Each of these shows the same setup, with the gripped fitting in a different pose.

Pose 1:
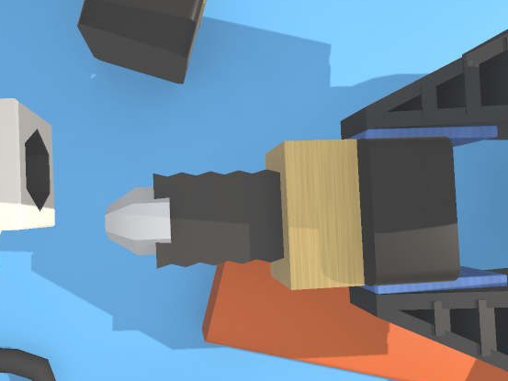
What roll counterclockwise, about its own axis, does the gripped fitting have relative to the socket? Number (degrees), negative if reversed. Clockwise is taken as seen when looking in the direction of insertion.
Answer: +0.3
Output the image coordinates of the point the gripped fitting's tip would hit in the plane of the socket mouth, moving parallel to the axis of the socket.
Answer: [54, 225]

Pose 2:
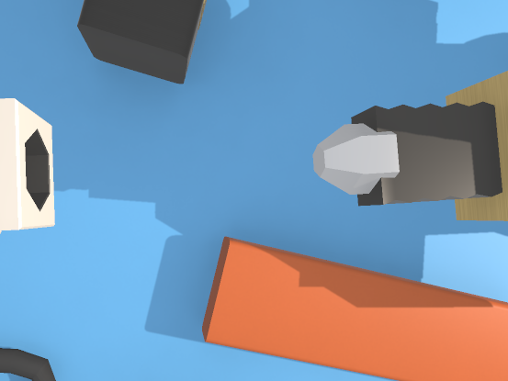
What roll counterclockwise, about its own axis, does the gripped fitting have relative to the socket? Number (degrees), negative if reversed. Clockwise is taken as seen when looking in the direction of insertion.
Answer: 0.0
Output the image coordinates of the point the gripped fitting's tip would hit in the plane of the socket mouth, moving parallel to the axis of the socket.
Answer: [38, 170]

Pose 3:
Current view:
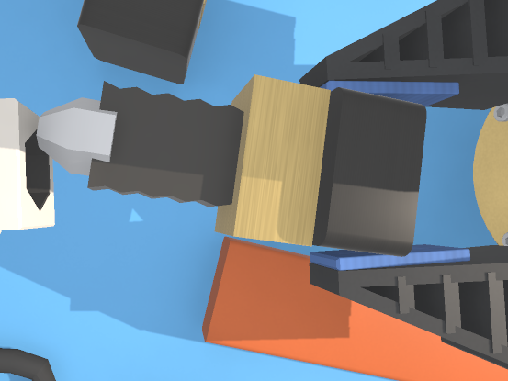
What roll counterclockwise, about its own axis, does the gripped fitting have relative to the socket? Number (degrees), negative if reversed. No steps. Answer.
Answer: 0.0
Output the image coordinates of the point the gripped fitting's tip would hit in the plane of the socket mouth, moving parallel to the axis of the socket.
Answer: [34, 129]
